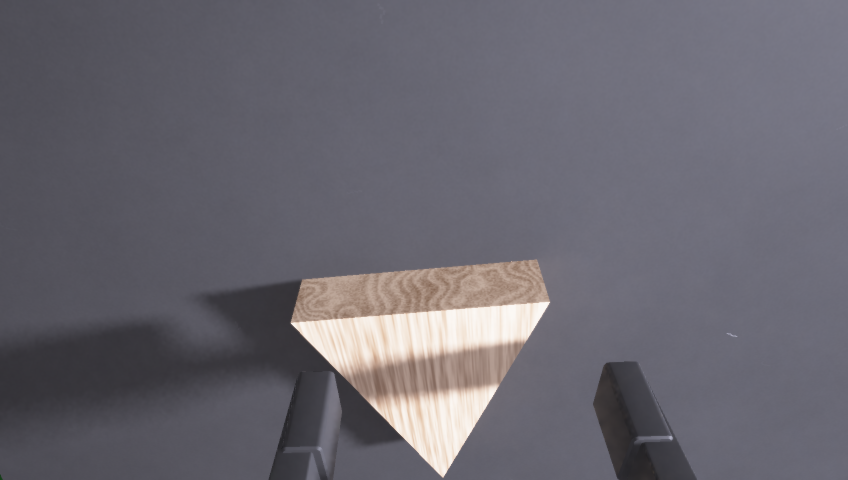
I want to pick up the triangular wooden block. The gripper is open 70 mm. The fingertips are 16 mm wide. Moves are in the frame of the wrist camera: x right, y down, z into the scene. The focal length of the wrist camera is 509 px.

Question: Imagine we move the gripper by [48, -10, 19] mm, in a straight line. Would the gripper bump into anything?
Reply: Yes

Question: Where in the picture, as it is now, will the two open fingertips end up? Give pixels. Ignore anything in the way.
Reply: [503, 340] and [732, 333]

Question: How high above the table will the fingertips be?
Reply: 9 mm

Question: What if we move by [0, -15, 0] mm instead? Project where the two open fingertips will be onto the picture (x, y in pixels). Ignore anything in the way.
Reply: [338, 338] and [597, 330]
